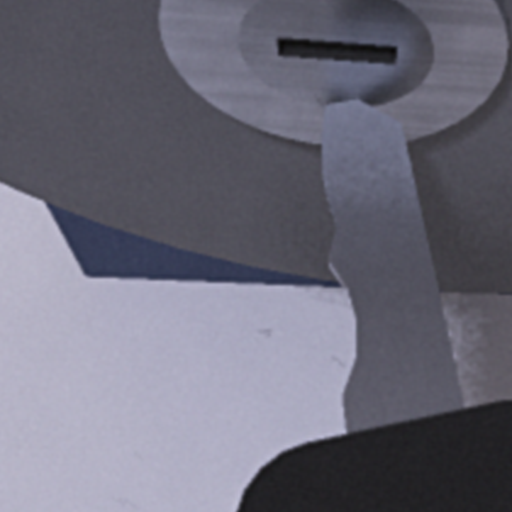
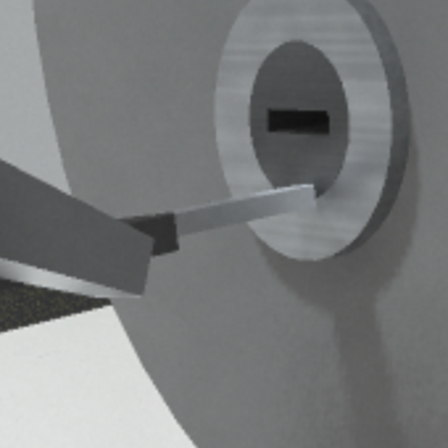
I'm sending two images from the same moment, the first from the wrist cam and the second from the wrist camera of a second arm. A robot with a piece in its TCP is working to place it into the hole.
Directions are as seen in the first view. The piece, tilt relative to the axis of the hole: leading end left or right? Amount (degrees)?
left, 12°
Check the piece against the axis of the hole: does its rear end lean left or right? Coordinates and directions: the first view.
right
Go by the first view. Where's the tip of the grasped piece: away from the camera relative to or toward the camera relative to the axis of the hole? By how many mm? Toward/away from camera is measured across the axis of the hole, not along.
away, 6.8 mm
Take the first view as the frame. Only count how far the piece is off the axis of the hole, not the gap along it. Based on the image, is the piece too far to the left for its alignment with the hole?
No
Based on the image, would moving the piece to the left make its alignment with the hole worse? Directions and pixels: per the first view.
No
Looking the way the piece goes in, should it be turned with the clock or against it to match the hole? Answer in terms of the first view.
With it
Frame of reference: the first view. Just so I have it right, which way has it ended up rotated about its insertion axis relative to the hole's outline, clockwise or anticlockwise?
Anticlockwise
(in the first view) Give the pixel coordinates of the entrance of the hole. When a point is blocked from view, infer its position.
[337, 50]
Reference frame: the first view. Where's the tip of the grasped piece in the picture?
[343, 108]
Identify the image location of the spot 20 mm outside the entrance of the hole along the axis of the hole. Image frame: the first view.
[324, 288]
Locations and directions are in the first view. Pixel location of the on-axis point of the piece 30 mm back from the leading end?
[412, 457]
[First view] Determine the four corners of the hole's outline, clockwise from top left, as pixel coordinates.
[276, 36], [397, 45], [396, 64], [278, 55]
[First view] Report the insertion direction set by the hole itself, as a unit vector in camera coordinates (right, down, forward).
[-0.02, -0.92, 0.40]
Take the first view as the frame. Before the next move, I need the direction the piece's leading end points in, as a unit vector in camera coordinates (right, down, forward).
[-0.22, -0.90, 0.37]
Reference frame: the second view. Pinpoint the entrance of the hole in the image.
[298, 122]
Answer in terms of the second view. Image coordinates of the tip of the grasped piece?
[298, 196]
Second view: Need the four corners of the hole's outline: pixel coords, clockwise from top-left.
[267, 108], [329, 111], [329, 136], [268, 132]
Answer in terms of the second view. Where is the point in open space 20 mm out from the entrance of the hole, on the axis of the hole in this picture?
[124, 146]
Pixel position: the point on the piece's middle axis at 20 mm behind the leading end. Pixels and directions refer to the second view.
[157, 226]
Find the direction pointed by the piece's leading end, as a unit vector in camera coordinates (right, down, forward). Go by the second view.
[0.73, -0.29, 0.62]
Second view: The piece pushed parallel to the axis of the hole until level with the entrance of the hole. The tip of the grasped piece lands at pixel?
[302, 195]
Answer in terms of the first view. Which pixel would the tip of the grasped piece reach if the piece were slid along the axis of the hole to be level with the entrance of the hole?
[343, 104]
